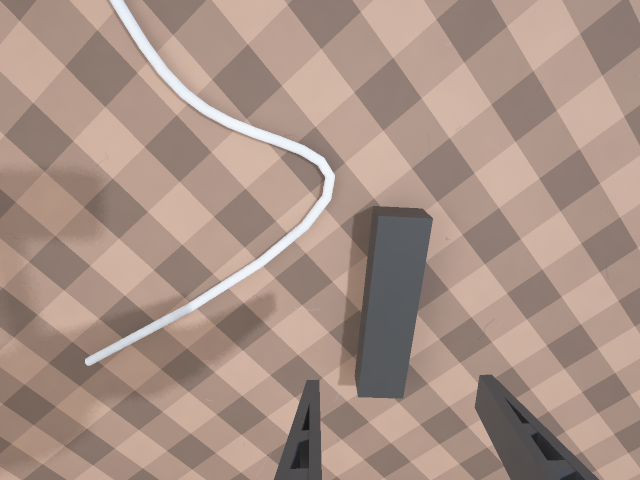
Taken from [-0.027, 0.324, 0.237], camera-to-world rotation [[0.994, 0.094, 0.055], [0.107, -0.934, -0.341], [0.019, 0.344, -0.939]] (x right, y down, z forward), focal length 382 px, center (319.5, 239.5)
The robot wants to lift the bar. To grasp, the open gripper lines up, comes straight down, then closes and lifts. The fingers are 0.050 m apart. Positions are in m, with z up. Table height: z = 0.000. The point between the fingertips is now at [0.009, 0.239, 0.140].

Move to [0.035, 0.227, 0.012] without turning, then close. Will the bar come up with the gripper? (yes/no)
yes

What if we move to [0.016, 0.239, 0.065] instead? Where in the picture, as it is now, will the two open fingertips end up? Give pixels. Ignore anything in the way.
[332, 288] and [431, 285]

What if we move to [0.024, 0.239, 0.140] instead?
[367, 399] and [522, 395]
